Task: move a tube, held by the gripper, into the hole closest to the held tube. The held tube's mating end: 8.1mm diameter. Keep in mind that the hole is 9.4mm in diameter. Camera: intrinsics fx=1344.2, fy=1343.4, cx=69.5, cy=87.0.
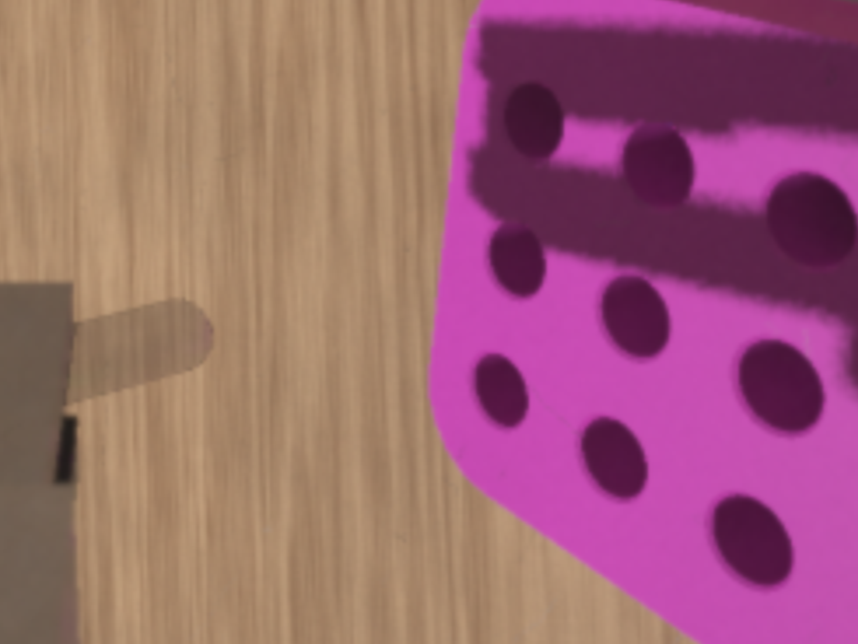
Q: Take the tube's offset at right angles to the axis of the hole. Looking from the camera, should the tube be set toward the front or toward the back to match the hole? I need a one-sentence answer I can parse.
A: It should be set toward the front.
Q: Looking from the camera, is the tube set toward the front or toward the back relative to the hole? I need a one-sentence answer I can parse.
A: It is set toward the back.
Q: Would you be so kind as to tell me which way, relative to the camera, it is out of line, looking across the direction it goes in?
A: Away from the camera
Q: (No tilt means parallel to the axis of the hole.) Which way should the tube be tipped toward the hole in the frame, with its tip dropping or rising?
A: dropping
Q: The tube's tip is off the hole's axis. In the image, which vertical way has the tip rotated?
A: Up
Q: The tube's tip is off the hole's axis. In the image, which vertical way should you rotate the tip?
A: Down
